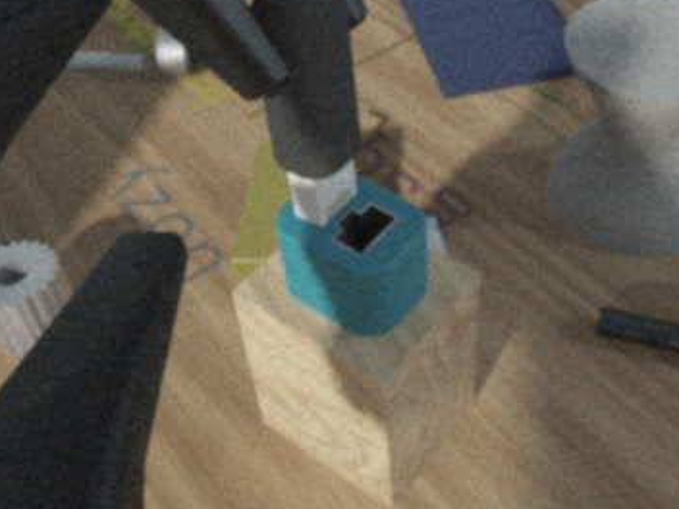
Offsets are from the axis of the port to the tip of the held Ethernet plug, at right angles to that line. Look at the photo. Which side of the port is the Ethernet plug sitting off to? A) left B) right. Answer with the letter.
A
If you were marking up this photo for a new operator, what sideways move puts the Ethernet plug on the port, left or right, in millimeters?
Right, 7.3 mm
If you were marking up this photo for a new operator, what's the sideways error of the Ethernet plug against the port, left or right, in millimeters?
Left, 7.3 mm
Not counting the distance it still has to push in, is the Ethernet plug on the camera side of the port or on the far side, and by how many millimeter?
On the far side, 6.9 mm.
